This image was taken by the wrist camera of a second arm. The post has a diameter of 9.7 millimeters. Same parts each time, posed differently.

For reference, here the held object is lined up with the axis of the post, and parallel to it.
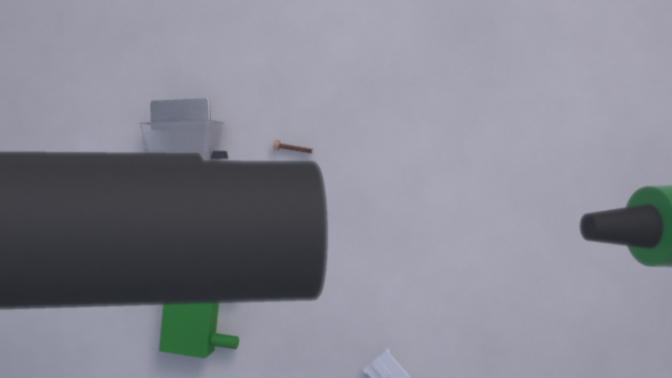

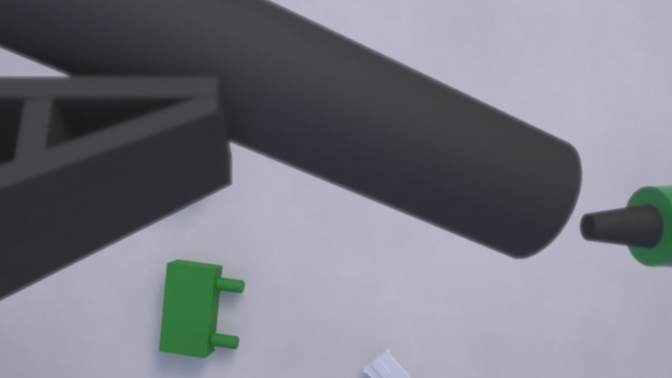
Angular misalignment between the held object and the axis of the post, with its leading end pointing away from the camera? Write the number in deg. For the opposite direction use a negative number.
7

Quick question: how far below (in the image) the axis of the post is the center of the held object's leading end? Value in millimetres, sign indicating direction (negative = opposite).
-3
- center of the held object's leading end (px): [538, 200]

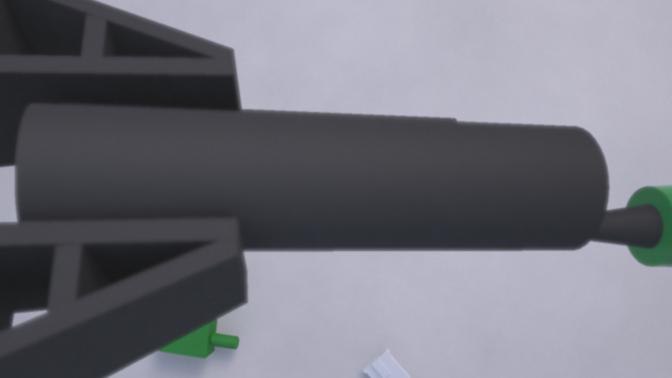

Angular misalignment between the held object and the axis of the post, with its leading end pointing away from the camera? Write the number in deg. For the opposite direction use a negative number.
2

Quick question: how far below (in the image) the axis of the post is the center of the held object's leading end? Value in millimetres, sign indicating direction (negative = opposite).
-4
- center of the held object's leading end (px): [571, 188]

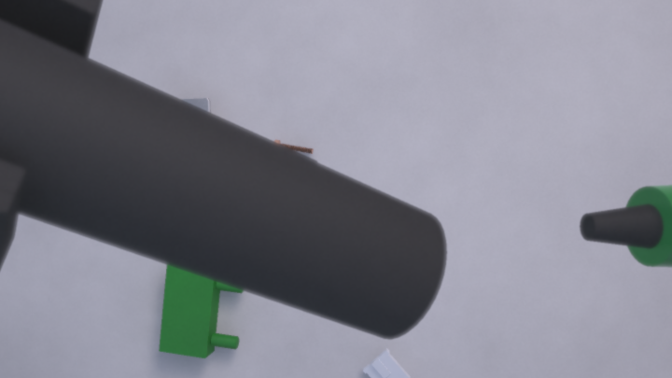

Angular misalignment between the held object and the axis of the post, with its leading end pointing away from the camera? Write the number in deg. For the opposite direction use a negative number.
17

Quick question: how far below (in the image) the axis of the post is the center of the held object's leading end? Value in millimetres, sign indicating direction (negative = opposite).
5
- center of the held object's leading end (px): [404, 274]
